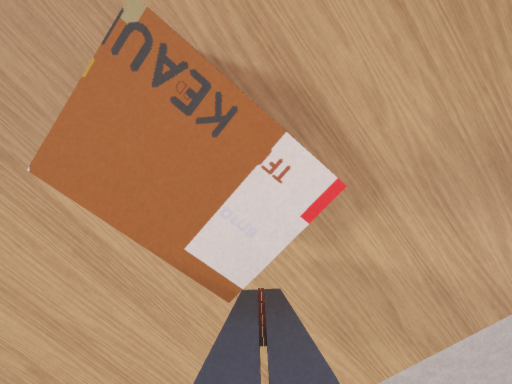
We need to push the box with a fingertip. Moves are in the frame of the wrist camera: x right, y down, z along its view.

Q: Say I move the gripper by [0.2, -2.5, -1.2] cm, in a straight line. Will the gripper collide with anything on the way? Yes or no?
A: Yes

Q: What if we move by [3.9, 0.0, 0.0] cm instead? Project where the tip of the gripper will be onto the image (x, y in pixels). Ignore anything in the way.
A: [341, 295]

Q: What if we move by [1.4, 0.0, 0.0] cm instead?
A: [290, 295]
